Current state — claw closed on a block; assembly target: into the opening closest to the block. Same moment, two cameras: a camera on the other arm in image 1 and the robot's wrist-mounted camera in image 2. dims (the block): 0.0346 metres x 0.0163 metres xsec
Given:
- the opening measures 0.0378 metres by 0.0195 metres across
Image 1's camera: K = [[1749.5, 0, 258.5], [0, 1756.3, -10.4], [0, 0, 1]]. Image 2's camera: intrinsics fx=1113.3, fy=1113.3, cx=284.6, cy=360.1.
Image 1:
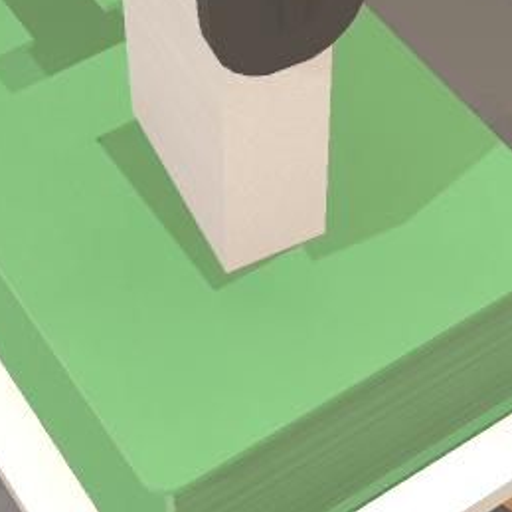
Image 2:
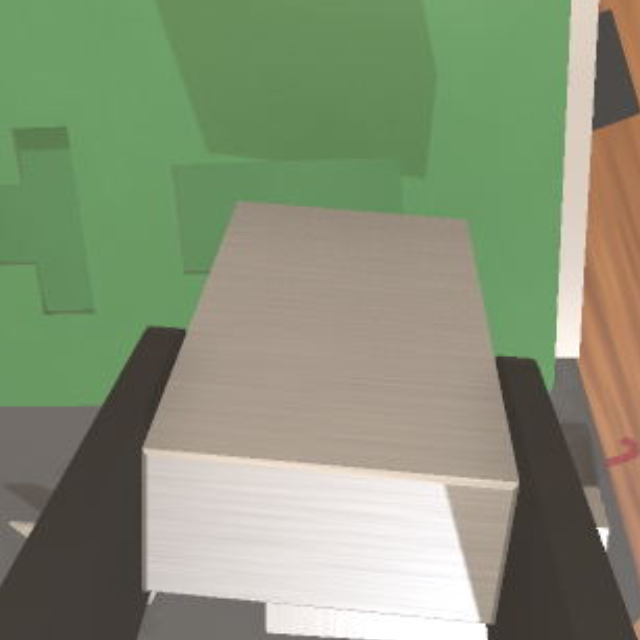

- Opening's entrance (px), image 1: [203, 185]
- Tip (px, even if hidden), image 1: [225, 172]
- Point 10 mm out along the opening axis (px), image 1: [200, 145]
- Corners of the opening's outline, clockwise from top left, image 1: [94, 138], [193, 90], [317, 235], [214, 292]
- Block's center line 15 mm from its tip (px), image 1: [223, 108]
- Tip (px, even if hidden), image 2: [347, 259]
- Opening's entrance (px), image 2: [288, 217]
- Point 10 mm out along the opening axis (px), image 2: [282, 238]
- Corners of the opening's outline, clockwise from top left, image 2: [171, 164], [401, 157], [403, 270], [183, 274]
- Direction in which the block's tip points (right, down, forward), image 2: [0.08, -0.44, 0.90]
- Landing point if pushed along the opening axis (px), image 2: [352, 226]
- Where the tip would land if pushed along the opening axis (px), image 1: [228, 233]

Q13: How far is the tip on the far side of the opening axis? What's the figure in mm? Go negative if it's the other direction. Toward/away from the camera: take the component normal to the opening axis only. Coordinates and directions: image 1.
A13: -10.2

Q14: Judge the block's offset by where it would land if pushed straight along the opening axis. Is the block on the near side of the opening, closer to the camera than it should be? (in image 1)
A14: Yes

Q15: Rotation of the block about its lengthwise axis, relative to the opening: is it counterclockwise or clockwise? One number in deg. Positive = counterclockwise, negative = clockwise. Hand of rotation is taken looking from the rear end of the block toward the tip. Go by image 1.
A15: -7

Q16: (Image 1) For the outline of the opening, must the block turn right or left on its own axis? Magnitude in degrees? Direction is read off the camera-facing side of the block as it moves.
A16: 7 deg right

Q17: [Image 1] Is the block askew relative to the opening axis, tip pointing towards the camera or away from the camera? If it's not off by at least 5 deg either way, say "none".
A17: none

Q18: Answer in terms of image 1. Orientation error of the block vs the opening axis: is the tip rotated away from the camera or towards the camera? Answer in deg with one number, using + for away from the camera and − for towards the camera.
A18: +1
